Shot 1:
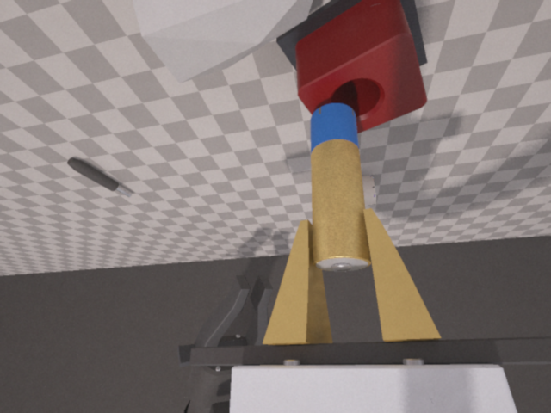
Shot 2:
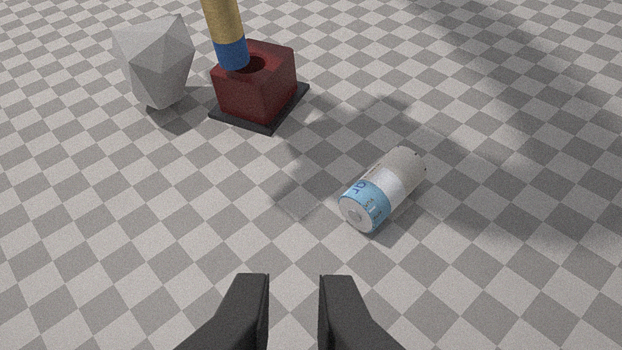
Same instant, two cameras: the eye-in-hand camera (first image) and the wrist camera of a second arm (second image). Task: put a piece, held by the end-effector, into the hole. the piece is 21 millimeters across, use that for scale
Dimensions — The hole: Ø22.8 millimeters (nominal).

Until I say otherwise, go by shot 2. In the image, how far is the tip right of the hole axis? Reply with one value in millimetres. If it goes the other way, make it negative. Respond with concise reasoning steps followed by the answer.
Tip at (234, 61), hole at (248, 62)
Gap along the axis ≈ 7.2 mm
Pushed straight in, it lands at (236, 70)
Its miss has a component of 13.6 px left
Scale that way ≈ 1.46 px/mm
Offset = 13.6 / 1.46 = 9.3 mm
=> -9.3

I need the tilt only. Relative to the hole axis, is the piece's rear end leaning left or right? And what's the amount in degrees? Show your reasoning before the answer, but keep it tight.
Tip at (234, 61)
30 mm back along its center line: (223, 20)
If it were straight, that would be at (224, 19)
The difference has a component of 1.2 px left
At about 1.63 px/mm, that's 1.2 / 1.63 = 0.7 mm
Its rear end leans asin(0.7 / 30) = 1° that way, so its tip points right
=> Left, 1°

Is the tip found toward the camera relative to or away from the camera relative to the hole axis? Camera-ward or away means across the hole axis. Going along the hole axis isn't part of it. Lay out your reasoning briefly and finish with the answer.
Shot 2: tip at (234, 61), hole at (248, 62)
Shot 1: tip at (332, 119), hole at (355, 102)
Let g be the gap along the axis, d the offset away from shot 2's camera, and s the offset to the right in shot 2
s ≈ -9.3 mm
In shot 2 it looks 2.5 mm out along the axis: 0.85 g + 0.53 d + 0.01 s = 2.5
In shot 1 it looks 4.7 mm out along the axis: 0.69 g - 0.58 d + 0.43 s = 4.7
Solving: g = 7.1 mm, d = -6.5 mm
=> Toward

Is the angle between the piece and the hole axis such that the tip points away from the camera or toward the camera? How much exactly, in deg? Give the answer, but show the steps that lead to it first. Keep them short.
If it were straight, the piece would be seen about 58° from end-on
It's seen about 56° from end-on
Its rear end leans 58 - 56 = 2° toward the camera, so its tip points away from the camera
=> Away, 2°
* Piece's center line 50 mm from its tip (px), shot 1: (338, 216)
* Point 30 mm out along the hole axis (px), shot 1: (364, 153)
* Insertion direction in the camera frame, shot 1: [0.00, -0.90, 0.44]
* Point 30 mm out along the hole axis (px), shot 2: (240, 22)
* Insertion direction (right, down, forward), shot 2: [0.07, 0.66, 0.75]
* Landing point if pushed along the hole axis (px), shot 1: (331, 108)

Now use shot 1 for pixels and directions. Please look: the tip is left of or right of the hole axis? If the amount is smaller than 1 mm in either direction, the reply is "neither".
Left

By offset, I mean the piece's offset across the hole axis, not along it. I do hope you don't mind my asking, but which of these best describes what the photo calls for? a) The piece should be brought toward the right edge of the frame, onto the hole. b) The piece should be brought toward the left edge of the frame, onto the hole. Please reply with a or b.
a
